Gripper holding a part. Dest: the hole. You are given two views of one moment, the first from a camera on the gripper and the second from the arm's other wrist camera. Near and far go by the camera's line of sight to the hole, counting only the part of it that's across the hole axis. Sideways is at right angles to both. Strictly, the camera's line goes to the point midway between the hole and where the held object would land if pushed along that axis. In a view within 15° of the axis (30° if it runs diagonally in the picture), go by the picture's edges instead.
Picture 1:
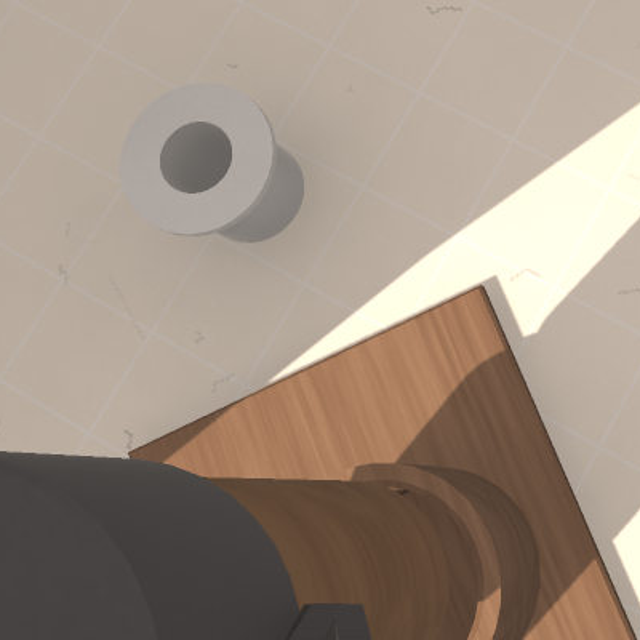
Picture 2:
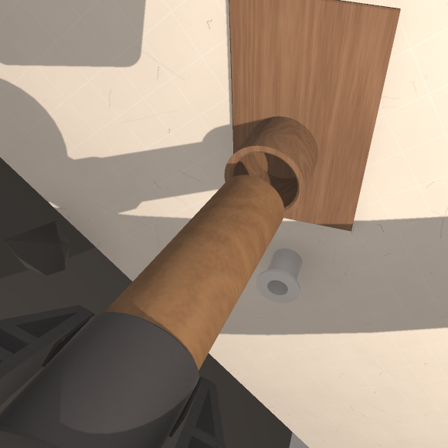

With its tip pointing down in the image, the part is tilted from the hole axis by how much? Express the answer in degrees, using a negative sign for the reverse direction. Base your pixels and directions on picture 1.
-1
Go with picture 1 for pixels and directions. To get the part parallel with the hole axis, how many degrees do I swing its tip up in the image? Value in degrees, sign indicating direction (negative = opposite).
-1
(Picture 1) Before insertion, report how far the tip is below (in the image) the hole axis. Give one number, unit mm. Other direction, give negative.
-2
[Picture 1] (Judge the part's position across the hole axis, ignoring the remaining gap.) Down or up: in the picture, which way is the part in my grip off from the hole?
up
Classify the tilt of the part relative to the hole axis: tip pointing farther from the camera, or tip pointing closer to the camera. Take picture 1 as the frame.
farther
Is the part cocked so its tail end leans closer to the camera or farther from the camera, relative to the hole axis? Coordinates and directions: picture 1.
closer
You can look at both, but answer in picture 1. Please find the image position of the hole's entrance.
(376, 592)
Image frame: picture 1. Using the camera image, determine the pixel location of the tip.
(347, 587)
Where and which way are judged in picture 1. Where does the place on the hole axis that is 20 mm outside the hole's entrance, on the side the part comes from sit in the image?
(332, 604)
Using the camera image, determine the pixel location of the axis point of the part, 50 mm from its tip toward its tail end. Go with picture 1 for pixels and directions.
(226, 626)
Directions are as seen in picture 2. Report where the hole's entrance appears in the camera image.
(264, 184)
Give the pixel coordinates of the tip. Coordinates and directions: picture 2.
(253, 203)
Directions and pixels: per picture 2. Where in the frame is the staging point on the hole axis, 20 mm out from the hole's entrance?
(250, 208)
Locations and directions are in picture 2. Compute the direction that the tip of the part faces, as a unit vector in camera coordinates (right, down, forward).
[0.25, -0.54, 0.80]
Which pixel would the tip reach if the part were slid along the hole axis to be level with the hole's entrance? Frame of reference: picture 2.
(262, 186)
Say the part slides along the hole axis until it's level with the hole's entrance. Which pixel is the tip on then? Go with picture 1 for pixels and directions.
(376, 580)
